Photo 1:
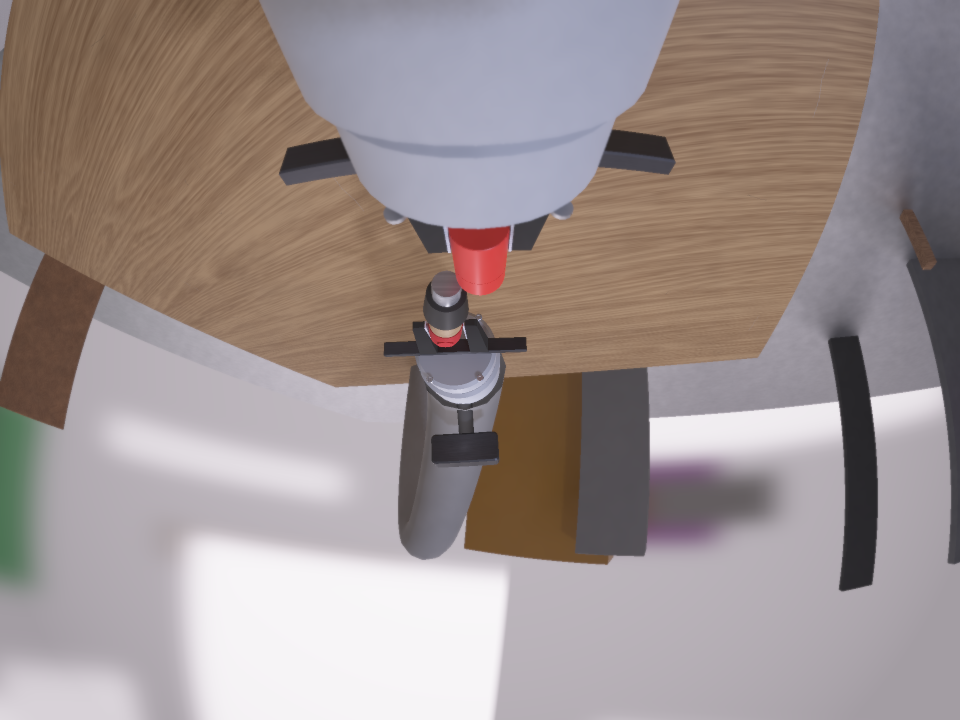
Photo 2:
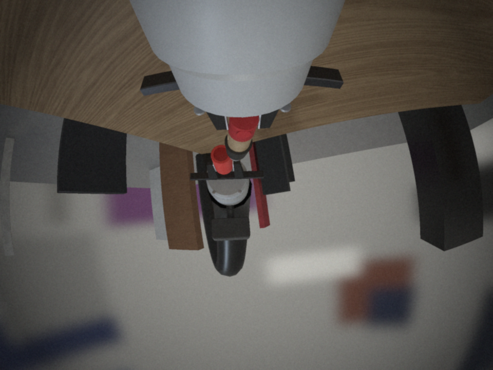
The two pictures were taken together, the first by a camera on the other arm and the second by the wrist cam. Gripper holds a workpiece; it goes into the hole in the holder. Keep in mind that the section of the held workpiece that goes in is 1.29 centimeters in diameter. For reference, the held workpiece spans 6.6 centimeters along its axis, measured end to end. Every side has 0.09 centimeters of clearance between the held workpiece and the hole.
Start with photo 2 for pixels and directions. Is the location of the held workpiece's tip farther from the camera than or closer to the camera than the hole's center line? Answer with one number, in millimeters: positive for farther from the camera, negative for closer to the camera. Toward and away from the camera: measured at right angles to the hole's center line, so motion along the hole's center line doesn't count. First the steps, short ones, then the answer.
Photo 2: tip at (235, 154), hole at (220, 154)
Photo 1: tip at (446, 283), hole at (480, 273)
Let g be the gap along the axis, d the offset away from photo 2's camera, and s the offset to the right in photo 2
s ≈ 13.6 mm
In photo 2 it looks -4.1 mm out along the axis: 0.38 g + 0.92 d - 0.09 s = -4.1
In photo 1 it looks 3.9 mm out along the axis: 0.44 g - 0.89 d - 0.13 s = 3.9
Solving: g = 3.6 mm, d = -4.6 mm
Answer: -4.6
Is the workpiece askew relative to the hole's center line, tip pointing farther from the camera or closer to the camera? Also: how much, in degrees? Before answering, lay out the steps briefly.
Tip at (235, 154)
50 mm back along its center line: (241, 129)
If it were straight, that would be at (233, 128)
The difference has a component of 1.5 px closer to the camera
At about 1.24 px/mm, that's 1.5 / 1.24 = 1.2 mm
Its back end leans asin(1.2 / 50) = 1° that way, so its tip points farther from the camera
Answer: 1° farther
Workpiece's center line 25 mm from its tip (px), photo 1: (445, 305)
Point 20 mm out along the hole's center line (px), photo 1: (480, 292)
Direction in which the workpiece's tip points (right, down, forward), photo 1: [0.09, -0.23, -0.97]
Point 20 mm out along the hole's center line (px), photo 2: (218, 145)
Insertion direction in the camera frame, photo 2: [-0.03, 0.22, 0.98]
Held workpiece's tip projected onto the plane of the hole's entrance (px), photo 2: (235, 156)
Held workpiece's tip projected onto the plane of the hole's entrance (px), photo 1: (445, 280)
